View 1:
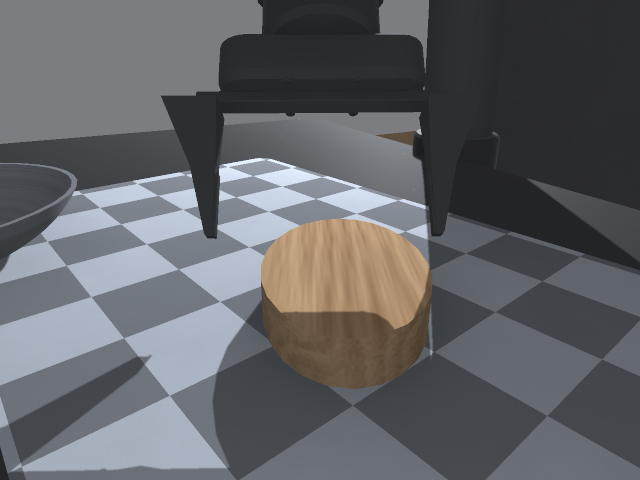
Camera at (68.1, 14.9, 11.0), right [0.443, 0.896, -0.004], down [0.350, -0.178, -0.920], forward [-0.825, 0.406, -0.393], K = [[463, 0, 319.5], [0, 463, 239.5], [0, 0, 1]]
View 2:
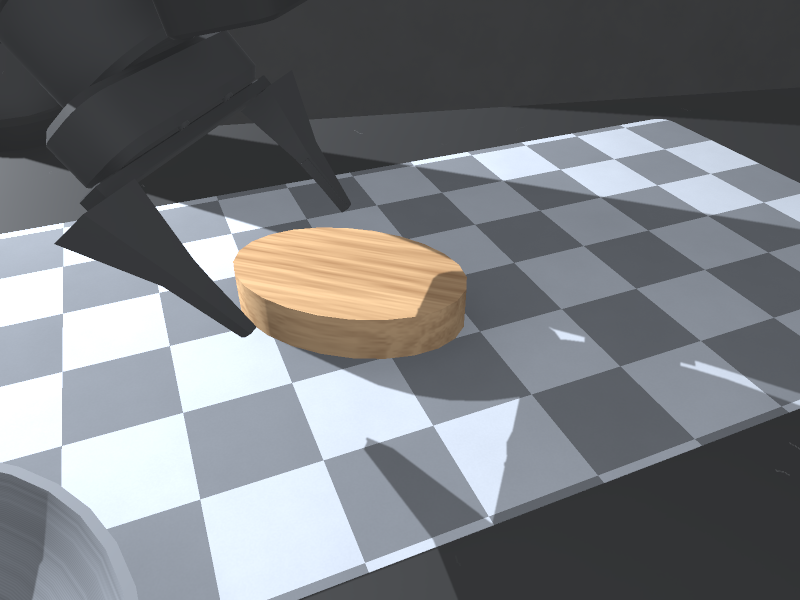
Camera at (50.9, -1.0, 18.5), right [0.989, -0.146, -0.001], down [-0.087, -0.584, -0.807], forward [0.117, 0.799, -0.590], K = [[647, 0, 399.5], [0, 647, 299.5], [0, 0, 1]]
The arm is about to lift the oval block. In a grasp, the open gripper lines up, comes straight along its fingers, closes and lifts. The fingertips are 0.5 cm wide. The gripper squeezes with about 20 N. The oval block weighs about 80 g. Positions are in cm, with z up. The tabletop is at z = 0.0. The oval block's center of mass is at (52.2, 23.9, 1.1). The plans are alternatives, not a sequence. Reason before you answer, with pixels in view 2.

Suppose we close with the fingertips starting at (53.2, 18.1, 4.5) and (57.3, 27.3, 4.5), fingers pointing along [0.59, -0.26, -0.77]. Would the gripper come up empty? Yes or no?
Open fingertips: (386, 298) and (445, 181)
Their height above the table: 4.5 cm
Way in: clear.
Between the pads: nothing. They close 2.9 cm short of it.
Answer: Yes

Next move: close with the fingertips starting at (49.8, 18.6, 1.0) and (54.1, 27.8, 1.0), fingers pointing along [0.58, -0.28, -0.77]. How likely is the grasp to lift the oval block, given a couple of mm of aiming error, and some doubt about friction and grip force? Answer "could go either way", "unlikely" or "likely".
Open fingertips: (300, 368) and (379, 243)
Their height above the table: 1.0 cm
Way in: clear.
The fingers overlap it by 1.6 cm from their tips.
Width at the pads: 7.2 cm
Once gripped, the pads press on it head-on.
Weight: about 80 g
Center of mass: (348, 287)
The pads can hold that.
Answer: likely

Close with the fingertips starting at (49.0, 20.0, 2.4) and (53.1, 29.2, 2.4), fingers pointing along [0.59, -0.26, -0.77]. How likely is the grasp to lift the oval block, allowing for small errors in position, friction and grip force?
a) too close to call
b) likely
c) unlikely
Open fingertips: (276, 322) and (357, 207)
Their height above the table: 2.4 cm
Way in: clear.
Between the pads: nothing. They close 0.2 cm short of it.
Answer: c

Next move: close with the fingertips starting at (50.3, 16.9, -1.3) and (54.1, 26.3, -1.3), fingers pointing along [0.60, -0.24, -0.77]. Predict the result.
Open fingertips: (320, 439) and (384, 296)
Their height above the table: -1.3 cm
Way in: a finger hits the oval block at (323, 231).
Answer: A finger hits the oval block on the way in.

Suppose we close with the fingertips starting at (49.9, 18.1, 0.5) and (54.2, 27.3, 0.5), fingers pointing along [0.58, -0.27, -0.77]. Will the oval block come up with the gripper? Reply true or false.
Open fingertips: (306, 387) and (383, 257)
Their height above the table: 0.5 cm
Way in: clear.
The fingers overlap it by 2.4 cm from their tips.
Width at the pads: 7.2 cm
Once gripped, the pads press on it head-on.
Weight: about 80 g
Center of mass: (348, 287)
The pads can hold that.
Answer: true

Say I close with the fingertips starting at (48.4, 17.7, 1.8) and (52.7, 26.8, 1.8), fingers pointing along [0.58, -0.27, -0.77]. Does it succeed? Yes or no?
Open fingertips: (261, 373) and (353, 241)
Their height above the table: 1.8 cm
Way in: a finger hits the oval block at (344, 234).
Answer: No
